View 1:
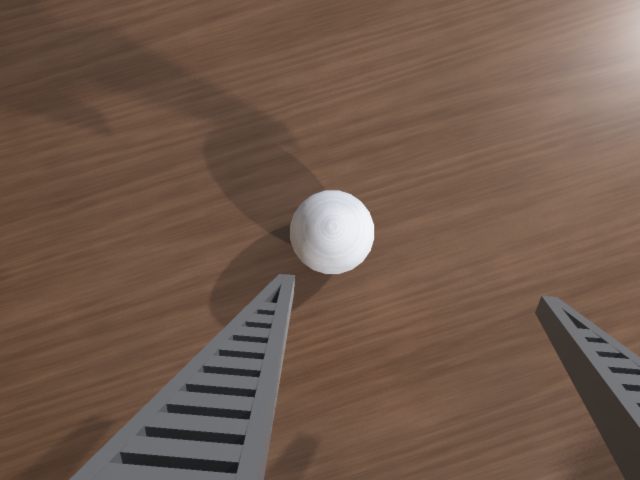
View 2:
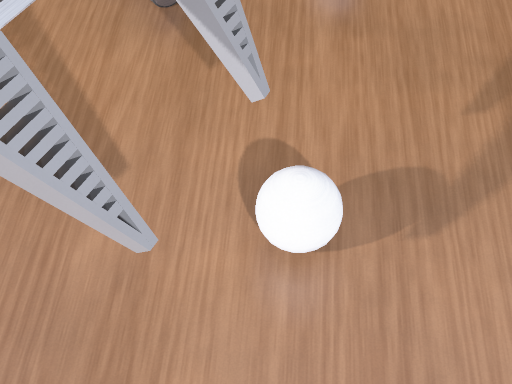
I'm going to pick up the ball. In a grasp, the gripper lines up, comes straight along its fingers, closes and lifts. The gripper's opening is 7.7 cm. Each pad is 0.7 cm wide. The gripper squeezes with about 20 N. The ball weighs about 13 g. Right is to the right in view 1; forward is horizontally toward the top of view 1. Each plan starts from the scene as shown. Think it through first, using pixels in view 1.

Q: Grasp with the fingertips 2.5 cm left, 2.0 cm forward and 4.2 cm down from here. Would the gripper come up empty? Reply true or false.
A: Open fingertips: (241, 235) and (425, 250)
Their height above the table: 1.3 cm
Way in: clear.
The fingers overlap it by 1.8 cm from their tips.
Width at the pads: 3.3 cm
Once gripped, the pads press on it about 10° from head-on.
Weight: about 13 g
Center of mass: (331, 232)
The pads can hold that.
Answer: false

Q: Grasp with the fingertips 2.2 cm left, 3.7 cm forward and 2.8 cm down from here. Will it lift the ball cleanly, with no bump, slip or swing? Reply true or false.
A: Open fingertips: (243, 188) and (440, 204)
Their height above the table: 2.7 cm
Way in: clear.
The fingers overlap it by 1.0 cm from their tips.
They meet a corner or a slope.
That's too steep for friction to hold.
Answer: false

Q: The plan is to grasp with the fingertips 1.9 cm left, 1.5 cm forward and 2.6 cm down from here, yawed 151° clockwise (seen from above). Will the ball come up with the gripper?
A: Open fingertips: (255, 294) and (442, 211)
Their height above the table: 3.0 cm
Way in: clear.
The fingers overlap it by 0.6 cm from their tips.
They meet a corner or a slope.
That's too steep for friction to hold.
Answer: No.

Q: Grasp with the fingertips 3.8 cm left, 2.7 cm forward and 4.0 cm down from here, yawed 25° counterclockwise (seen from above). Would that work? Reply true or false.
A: Open fingertips: (213, 258) and (389, 195)
Their height above the table: 1.6 cm
Way in: clear.
The fingers overlap it by 2.2 cm from their tips.
Width at the pads: 3.3 cm
Once gripped, the pads press on it about 5° from head-on.
Weight: about 13 g
Center of mass: (331, 232)
The pads can hold that.
Answer: true

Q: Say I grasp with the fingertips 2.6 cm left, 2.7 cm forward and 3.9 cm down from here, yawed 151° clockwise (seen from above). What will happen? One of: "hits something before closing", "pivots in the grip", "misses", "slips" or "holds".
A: Open fingertips: (245, 266) and (415, 188)
Their height above the table: 1.7 cm
Way in: clear.
The fingers overlap it by 1.6 cm from their tips.
Width at the pads: 3.3 cm
Once gripped, the pads press on it about 5° from head-on.
Weight: about 13 g
Center of mass: (331, 232)
The pads can hold that.
Answer: holds
